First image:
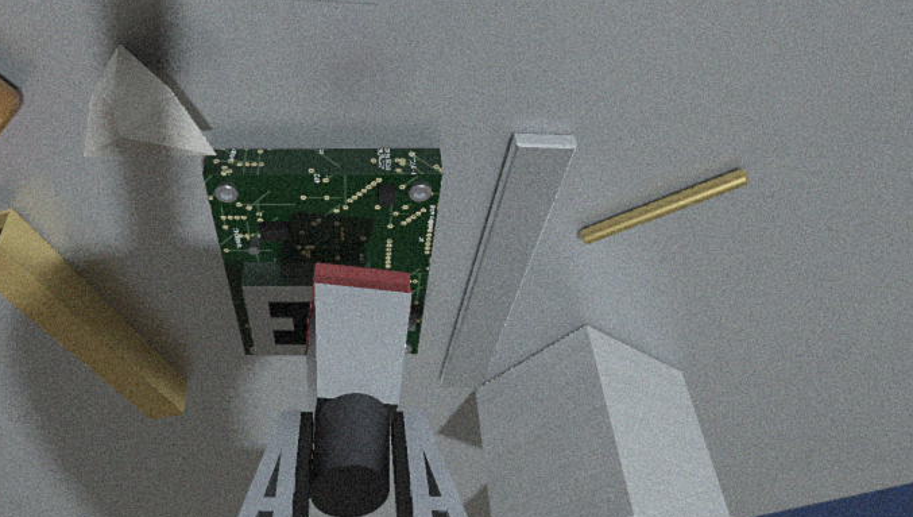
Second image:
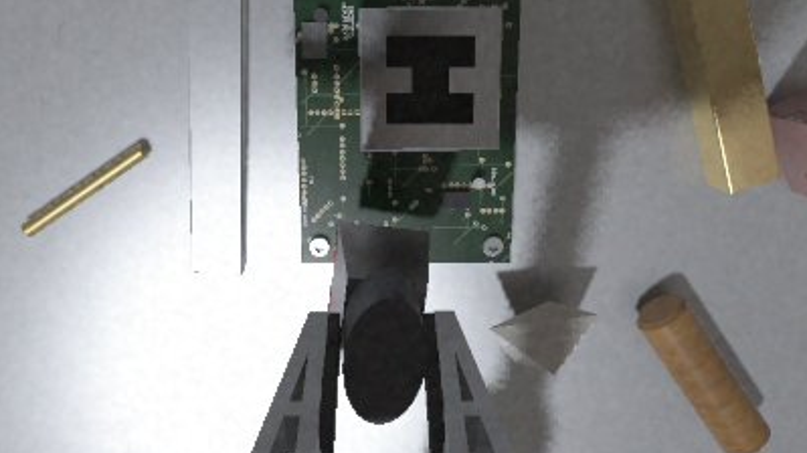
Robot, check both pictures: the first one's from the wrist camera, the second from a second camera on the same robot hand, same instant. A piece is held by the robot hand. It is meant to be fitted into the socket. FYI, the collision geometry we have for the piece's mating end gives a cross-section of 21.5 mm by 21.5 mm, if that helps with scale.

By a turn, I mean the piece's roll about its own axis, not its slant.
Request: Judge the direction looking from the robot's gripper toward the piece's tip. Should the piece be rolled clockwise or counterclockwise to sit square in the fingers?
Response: Counterclockwise
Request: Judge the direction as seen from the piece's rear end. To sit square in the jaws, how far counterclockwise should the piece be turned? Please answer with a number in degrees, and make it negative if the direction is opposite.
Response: 7.4
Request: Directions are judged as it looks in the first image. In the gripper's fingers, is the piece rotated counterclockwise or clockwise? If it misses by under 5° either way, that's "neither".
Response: Clockwise
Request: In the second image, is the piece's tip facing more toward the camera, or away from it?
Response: Away
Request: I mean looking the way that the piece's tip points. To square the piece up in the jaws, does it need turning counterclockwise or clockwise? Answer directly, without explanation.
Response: Counterclockwise
